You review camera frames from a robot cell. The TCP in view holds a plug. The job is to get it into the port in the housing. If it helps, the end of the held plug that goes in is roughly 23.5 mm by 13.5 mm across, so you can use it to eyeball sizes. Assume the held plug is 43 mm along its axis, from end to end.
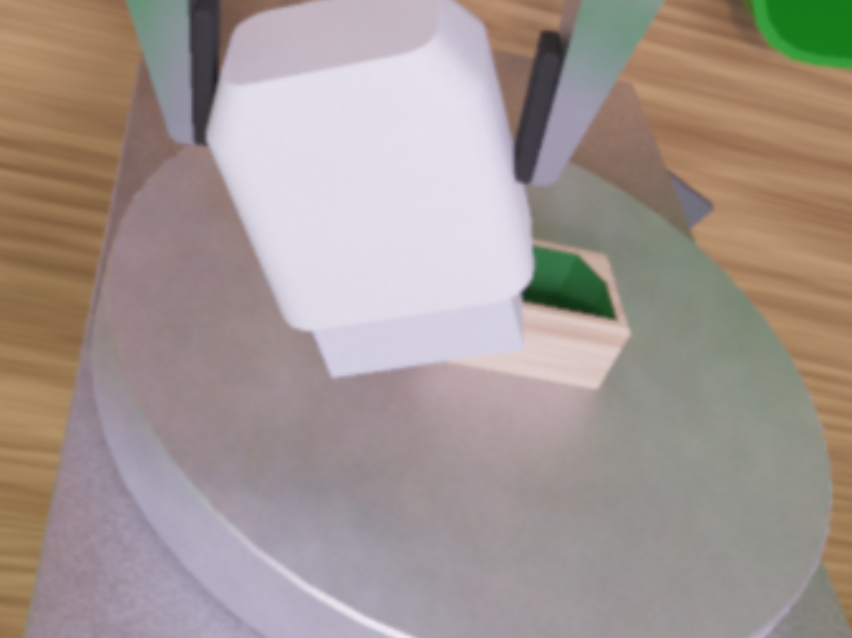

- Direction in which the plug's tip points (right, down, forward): [0.24, 0.77, 0.59]
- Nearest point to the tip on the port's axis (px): (560, 225)
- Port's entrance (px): (535, 274)
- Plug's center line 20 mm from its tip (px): (387, 201)
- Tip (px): (428, 324)
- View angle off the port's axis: 54°
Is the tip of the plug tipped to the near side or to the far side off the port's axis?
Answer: Far side
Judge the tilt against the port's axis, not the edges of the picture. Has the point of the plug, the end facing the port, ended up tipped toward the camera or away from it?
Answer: Away from it
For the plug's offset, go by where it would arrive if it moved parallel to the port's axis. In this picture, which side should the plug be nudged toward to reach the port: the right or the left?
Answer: It should be nudged toward the right.
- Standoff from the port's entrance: 9.8 mm
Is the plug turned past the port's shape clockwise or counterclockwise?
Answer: clockwise
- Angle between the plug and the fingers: 21°
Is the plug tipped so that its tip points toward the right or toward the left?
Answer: Its tip points toward the right.
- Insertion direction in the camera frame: [-0.31, 0.76, 0.57]
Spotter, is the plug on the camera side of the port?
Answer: Yes
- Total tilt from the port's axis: 32°
